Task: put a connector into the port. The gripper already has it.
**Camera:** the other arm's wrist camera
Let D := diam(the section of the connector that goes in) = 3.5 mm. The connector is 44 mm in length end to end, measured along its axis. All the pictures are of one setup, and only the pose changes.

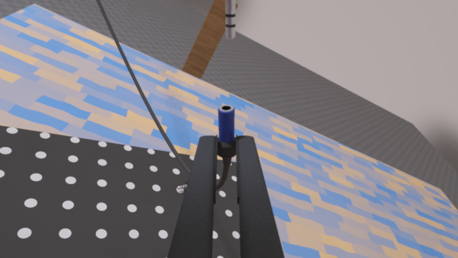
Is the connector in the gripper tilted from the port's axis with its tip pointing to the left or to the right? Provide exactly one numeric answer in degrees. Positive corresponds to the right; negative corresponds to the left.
0
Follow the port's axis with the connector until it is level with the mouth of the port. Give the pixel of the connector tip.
(230, 106)
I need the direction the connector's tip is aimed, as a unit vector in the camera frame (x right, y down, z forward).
[0.01, 0.84, 0.54]

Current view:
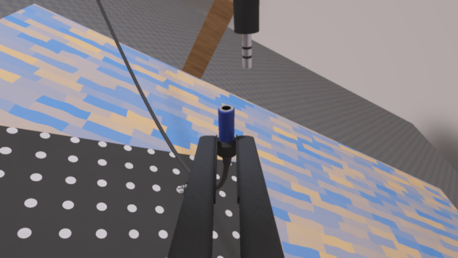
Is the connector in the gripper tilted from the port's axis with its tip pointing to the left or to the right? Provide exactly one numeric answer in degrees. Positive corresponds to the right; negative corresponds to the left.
2
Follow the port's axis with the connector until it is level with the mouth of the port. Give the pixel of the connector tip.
(246, 106)
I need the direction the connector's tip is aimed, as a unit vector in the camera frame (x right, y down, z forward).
[0.05, 0.86, 0.51]

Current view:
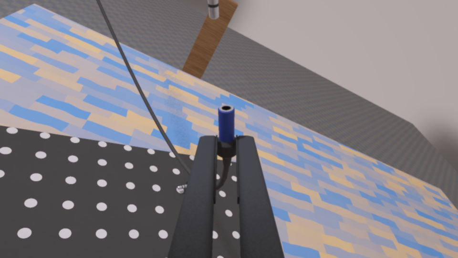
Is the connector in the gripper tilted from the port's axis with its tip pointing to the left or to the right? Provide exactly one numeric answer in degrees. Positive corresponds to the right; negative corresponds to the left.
2
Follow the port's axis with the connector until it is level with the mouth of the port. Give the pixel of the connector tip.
(217, 108)
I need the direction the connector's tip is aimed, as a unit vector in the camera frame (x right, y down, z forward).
[0.04, 0.72, 0.69]

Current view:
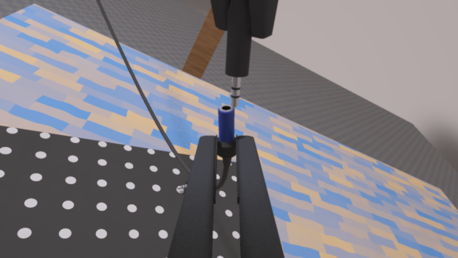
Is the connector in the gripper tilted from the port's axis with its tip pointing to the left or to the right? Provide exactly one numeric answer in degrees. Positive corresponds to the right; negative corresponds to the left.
-4
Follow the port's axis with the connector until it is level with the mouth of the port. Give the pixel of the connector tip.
(234, 107)
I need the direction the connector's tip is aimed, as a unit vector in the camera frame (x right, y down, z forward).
[-0.06, 0.88, 0.48]

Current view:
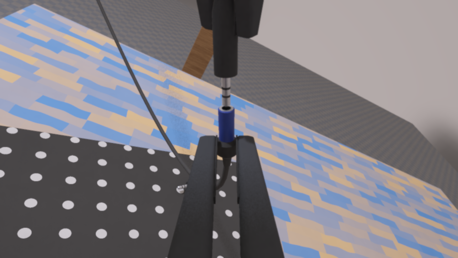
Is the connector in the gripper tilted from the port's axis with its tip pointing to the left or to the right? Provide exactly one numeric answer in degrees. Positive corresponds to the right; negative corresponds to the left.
0
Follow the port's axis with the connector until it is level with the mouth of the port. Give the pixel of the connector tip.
(226, 108)
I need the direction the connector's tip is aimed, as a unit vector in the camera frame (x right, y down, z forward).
[0.01, 0.84, 0.54]
